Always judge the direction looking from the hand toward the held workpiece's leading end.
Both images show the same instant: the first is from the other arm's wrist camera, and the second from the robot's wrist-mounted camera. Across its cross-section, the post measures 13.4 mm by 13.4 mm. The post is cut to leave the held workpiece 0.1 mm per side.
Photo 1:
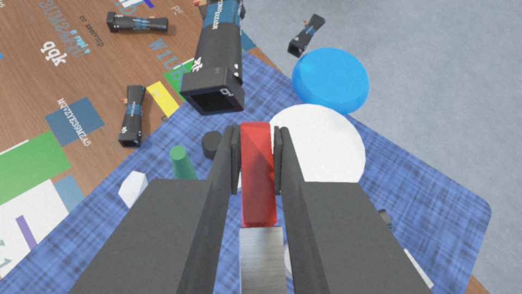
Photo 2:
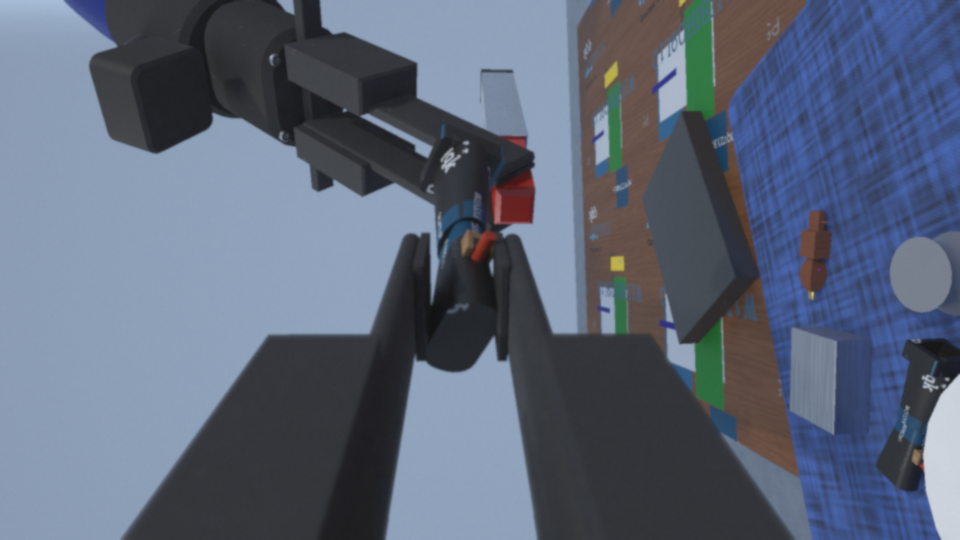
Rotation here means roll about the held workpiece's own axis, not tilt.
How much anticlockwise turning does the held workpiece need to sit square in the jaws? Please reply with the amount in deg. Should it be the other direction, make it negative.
23
